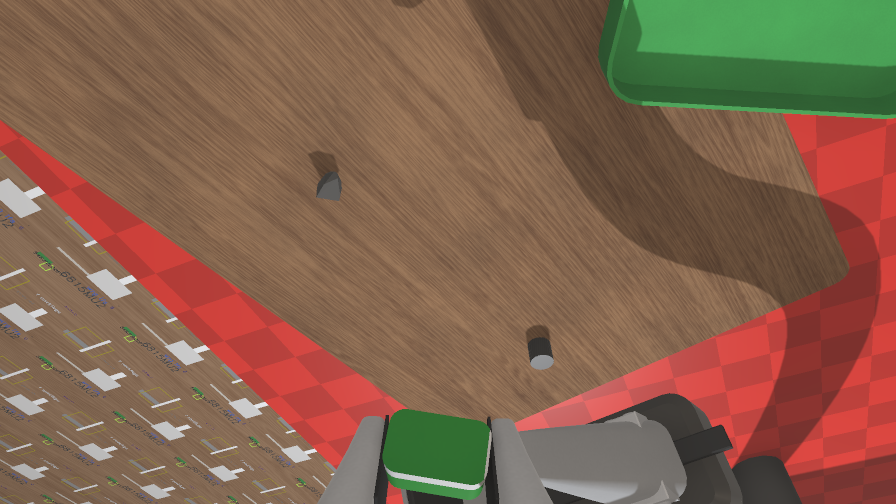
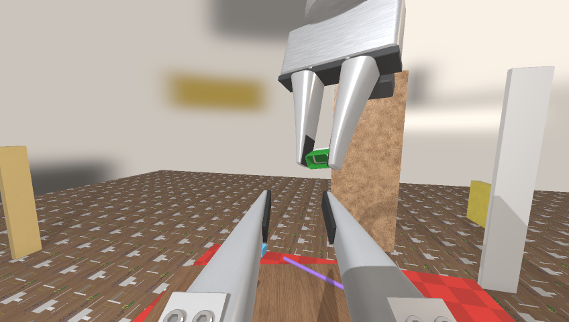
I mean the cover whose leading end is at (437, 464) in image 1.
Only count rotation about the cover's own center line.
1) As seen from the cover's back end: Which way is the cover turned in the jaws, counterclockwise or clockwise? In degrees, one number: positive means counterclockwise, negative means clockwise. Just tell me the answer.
-8.3
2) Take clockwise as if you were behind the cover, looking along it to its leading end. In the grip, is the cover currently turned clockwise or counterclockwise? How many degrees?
clockwise, 8.3°
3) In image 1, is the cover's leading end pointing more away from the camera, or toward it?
away
